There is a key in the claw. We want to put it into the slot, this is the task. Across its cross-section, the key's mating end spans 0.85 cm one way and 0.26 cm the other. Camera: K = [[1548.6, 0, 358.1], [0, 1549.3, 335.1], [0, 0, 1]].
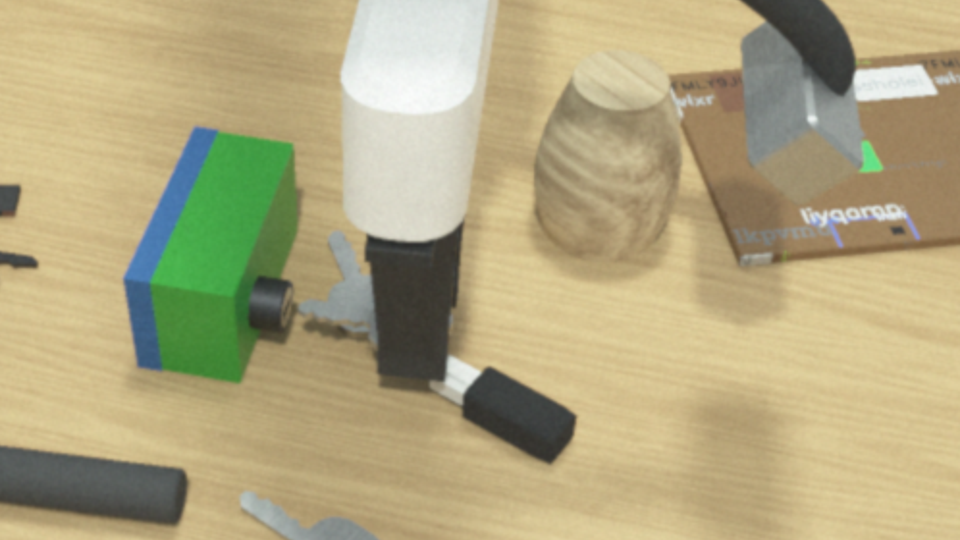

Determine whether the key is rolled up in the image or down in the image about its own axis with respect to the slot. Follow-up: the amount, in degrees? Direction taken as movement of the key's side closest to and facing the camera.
Unclear from this view: somewhere between 30 degrees up and 7 degrees down. I'd look again from closer, or from another side.

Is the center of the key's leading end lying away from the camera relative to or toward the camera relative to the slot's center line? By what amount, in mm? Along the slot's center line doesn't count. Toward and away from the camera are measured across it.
Unclear from this view: probably between 7.0 mm toward and 7.0 mm away. I'd look again from closer, or from another side.

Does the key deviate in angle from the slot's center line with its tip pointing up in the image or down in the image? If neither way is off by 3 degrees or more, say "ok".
ok

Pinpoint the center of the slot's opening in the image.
[286, 307]

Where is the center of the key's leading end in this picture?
[299, 308]

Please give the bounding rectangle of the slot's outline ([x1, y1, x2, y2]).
[283, 294, 290, 319]

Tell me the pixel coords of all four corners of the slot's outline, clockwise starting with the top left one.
[290, 294], [290, 301], [283, 319], [283, 313]

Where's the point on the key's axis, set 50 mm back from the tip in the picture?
[438, 332]

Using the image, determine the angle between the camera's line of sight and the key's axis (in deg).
79 degrees

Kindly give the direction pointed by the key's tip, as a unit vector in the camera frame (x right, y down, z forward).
[-0.97, -0.17, 0.16]

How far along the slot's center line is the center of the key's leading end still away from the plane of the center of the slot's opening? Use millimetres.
4.4 mm

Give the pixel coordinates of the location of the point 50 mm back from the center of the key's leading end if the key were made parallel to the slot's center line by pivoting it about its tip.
[438, 332]

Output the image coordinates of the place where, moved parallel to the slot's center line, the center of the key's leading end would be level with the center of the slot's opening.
[286, 306]

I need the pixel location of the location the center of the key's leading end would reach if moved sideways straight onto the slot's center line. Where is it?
[299, 309]
